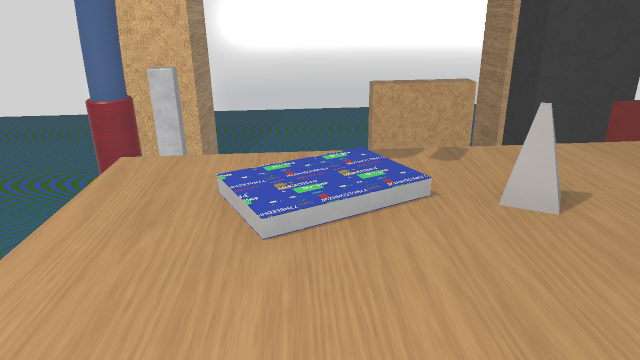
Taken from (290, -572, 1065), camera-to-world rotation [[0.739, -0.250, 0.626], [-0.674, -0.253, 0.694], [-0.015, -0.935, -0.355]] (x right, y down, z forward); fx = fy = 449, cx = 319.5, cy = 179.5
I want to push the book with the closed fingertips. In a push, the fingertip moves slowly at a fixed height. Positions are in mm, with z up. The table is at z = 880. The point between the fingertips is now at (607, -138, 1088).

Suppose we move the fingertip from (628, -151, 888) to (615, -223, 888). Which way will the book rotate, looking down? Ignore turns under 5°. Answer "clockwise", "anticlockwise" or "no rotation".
clockwise
